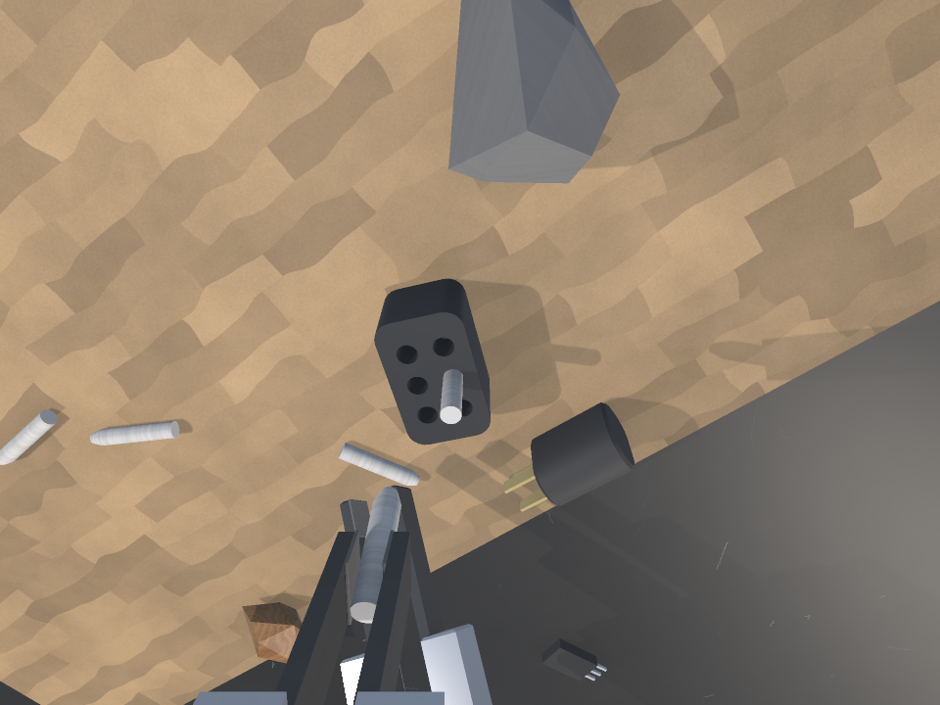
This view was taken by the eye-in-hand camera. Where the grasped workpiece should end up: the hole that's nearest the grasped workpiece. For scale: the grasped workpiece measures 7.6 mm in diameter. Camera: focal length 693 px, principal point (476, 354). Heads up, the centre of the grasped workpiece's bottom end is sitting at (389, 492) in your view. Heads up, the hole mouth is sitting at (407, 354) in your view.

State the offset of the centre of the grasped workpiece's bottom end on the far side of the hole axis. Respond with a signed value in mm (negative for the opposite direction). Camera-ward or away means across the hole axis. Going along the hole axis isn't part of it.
-2.3
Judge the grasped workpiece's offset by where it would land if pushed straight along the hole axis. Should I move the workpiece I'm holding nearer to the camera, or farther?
I should move it farther.
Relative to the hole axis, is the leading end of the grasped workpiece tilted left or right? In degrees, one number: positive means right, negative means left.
1
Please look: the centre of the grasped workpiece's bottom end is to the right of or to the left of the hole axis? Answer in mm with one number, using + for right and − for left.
2.1
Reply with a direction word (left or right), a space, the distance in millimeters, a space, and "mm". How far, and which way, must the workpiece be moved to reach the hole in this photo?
left 2.1 mm
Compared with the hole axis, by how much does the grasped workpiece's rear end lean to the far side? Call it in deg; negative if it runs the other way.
4
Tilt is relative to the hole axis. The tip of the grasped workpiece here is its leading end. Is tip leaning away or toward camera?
toward
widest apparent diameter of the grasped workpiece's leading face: 17 px
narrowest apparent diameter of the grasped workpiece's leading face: 12 px
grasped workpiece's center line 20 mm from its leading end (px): (378, 549)
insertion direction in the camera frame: [0.00, -0.50, 0.87]
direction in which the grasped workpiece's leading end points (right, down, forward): [0.03, -0.55, 0.84]
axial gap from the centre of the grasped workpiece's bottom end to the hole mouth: 78.8 mm
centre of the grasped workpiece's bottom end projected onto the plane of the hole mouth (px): (413, 350)
